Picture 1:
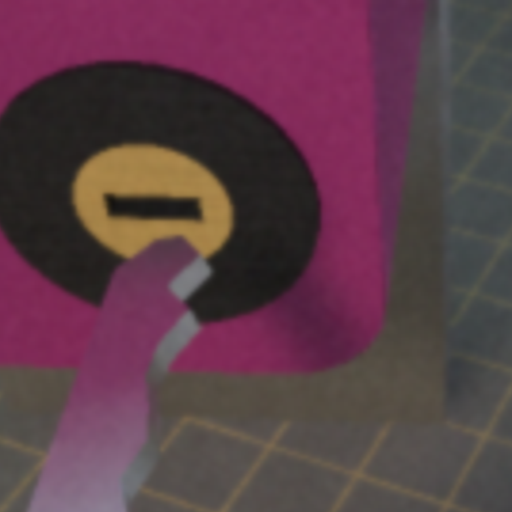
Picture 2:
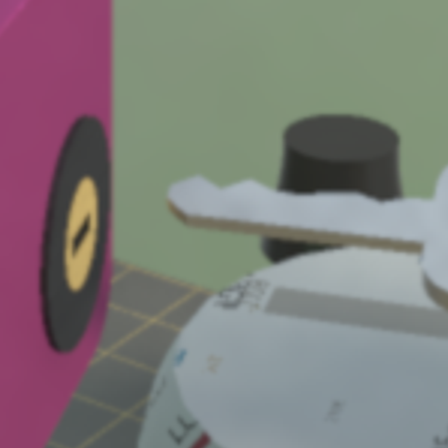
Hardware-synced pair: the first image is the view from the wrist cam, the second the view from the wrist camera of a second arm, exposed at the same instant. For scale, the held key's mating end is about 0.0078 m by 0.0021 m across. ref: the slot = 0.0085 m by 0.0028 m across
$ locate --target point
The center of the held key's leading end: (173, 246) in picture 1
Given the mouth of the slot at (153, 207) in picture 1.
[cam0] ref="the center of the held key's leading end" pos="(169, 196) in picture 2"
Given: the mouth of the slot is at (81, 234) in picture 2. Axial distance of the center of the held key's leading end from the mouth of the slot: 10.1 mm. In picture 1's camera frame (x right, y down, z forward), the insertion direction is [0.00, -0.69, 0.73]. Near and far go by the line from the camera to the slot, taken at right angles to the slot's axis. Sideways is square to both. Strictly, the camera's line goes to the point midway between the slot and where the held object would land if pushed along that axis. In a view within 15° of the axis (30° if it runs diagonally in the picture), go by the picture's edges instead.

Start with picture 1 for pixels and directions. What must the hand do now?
Roll the held key 15° clockwise, as seen from its back end. Shift the held key 2.6 mm left and 5.6 mm to the far side. Then push it straight in.
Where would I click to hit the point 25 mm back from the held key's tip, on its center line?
(98, 484)
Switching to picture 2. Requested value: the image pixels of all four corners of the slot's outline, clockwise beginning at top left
(90, 209), (90, 229), (72, 259), (72, 238)
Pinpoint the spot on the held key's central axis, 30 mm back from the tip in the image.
(412, 225)
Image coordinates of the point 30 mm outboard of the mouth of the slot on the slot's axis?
(321, 263)
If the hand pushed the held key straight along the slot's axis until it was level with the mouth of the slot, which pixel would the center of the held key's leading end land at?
(90, 187)
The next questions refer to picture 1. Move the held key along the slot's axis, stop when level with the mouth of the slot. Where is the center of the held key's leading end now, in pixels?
(197, 171)
